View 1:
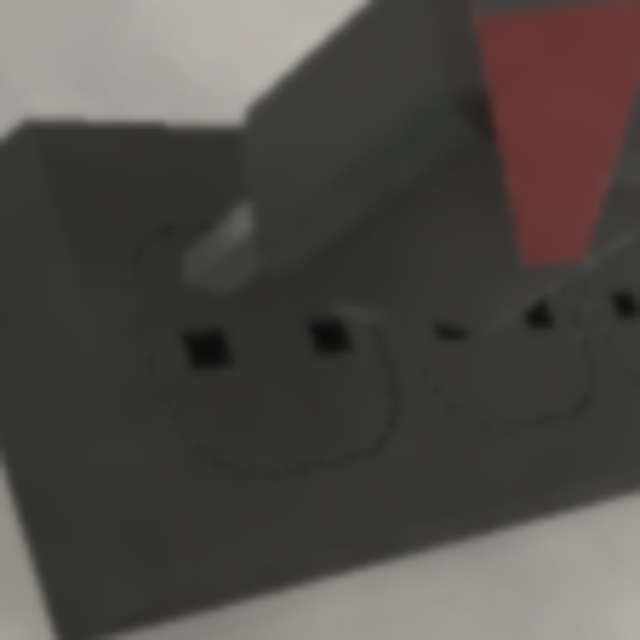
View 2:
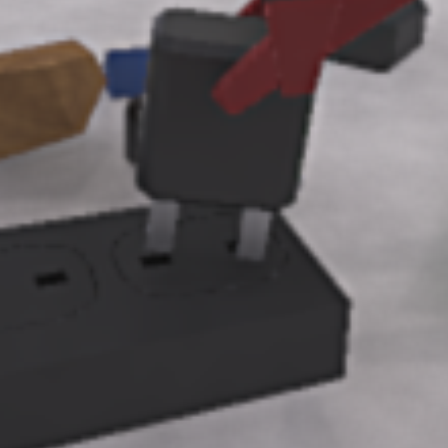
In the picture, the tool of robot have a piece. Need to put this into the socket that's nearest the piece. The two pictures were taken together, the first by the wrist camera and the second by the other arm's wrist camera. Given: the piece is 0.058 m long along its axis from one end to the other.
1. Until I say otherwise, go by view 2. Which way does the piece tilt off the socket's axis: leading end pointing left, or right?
left

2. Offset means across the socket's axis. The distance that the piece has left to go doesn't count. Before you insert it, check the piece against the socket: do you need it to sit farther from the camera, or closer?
Farther

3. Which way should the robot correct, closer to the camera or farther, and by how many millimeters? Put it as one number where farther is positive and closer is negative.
+5 mm

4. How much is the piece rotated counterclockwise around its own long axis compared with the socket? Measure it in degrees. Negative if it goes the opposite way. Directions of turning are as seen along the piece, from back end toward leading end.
-17.7

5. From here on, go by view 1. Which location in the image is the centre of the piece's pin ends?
(278, 293)

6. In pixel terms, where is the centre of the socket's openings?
(271, 342)

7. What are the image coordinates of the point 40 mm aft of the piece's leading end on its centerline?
(479, 139)

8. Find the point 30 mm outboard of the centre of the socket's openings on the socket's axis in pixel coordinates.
(438, 237)

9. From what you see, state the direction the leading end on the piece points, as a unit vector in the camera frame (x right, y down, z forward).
[-0.67, 0.48, 0.57]

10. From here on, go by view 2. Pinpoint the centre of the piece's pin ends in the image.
(203, 253)

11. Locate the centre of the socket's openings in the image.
(199, 252)

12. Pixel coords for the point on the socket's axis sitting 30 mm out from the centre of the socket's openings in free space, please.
(202, 143)

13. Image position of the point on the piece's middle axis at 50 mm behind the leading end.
(233, 61)

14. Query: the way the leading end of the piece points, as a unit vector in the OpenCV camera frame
[-0.17, 0.92, 0.35]

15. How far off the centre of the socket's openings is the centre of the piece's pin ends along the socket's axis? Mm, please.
3 mm

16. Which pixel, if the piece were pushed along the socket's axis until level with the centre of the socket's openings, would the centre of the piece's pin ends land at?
(203, 264)

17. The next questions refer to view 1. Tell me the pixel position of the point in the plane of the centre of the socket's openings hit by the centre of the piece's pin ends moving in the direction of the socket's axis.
(261, 304)
